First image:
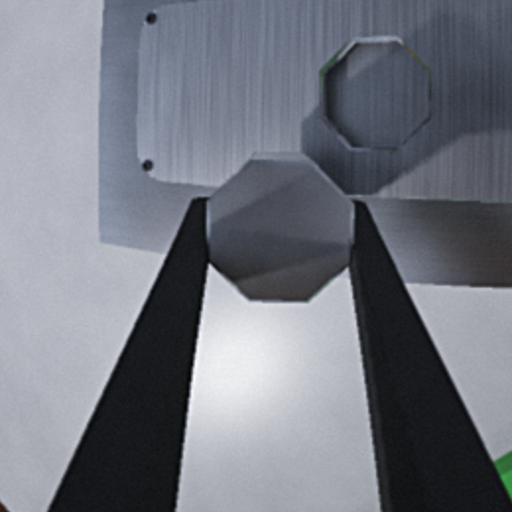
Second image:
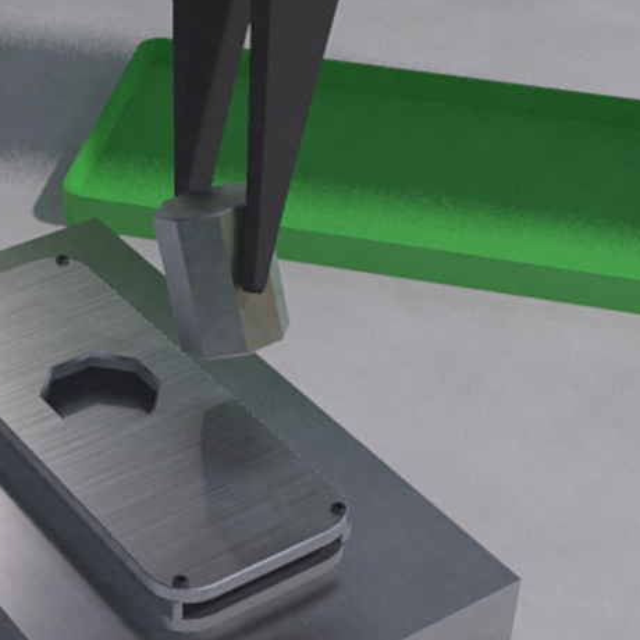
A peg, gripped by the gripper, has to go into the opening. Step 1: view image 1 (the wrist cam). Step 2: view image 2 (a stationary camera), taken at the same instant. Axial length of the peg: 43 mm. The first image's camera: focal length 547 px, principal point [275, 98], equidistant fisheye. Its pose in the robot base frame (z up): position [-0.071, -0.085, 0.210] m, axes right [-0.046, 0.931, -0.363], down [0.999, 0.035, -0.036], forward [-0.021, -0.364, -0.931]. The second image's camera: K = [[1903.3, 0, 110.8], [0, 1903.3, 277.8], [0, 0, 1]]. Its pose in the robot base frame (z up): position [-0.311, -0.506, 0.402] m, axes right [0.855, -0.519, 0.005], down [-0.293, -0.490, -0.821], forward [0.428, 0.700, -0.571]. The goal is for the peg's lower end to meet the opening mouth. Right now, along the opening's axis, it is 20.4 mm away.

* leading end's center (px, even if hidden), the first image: [277, 205]
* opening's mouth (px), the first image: [373, 94]
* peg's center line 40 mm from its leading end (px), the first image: [279, 231]
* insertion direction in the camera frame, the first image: [0.36, 0.04, 0.93]
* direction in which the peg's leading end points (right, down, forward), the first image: [-0.01, 0.05, 1.00]
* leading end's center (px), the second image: [236, 338]
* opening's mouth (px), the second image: [101, 389]
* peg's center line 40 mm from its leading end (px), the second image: [209, 211]
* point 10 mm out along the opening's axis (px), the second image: [101, 362]
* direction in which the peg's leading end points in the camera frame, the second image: [0.22, 0.93, 0.29]
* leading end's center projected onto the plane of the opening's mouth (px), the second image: [233, 393]
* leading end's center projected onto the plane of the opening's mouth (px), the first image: [300, 195]

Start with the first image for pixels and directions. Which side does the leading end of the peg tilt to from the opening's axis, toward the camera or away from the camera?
away

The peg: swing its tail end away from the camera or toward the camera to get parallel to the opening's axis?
away

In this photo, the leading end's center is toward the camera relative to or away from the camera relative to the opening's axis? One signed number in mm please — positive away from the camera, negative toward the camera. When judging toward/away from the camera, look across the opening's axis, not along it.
29.3

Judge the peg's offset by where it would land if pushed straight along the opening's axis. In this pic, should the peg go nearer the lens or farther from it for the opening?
Nearer
